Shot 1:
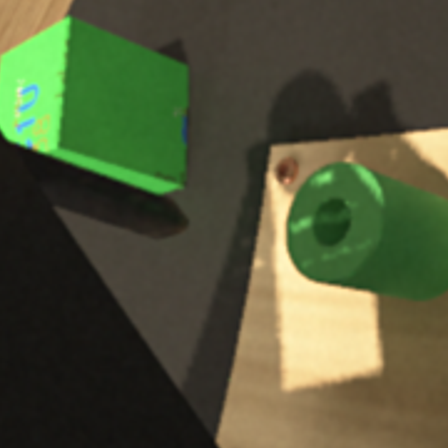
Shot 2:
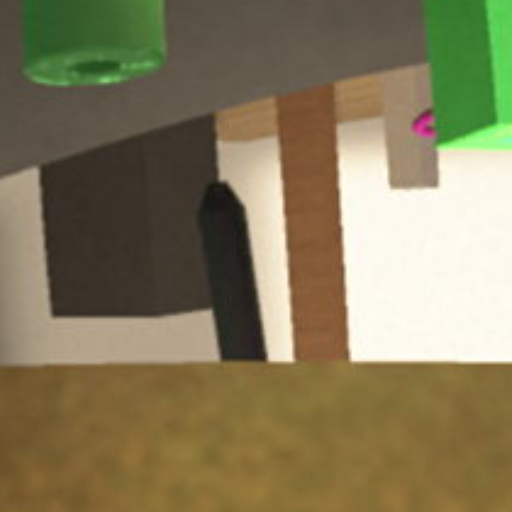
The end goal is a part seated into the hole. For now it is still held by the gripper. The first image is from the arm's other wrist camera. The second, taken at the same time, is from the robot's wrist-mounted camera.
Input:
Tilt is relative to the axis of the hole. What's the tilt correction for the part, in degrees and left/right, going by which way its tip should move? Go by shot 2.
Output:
5° right
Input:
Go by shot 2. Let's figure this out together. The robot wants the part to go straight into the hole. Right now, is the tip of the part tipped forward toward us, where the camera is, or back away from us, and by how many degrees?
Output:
Forward toward us, 5 degrees.
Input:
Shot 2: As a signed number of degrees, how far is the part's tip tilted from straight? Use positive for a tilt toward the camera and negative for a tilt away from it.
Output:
+5°
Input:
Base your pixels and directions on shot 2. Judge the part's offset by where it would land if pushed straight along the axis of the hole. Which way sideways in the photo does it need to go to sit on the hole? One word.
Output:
left
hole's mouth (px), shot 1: x=330, y=222
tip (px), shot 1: x=183, y=225
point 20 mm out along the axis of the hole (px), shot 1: x=235, y=193
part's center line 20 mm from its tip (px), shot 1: x=59, y=183
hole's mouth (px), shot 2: x=94, y=68
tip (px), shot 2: x=216, y=181
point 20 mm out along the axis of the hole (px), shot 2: x=105, y=230
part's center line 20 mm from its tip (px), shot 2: x=241, y=343
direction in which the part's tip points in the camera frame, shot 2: [-0.14, -0.94, -0.31]
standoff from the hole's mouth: 15.3 mm
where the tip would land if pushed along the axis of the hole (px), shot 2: x=208, y=57
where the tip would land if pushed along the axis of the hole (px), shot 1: x=256, y=243
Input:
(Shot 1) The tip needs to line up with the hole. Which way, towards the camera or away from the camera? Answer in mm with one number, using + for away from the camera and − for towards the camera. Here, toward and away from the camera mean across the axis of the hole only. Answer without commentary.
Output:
-12.4
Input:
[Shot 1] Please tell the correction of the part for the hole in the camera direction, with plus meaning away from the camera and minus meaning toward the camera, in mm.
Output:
-12.4 mm
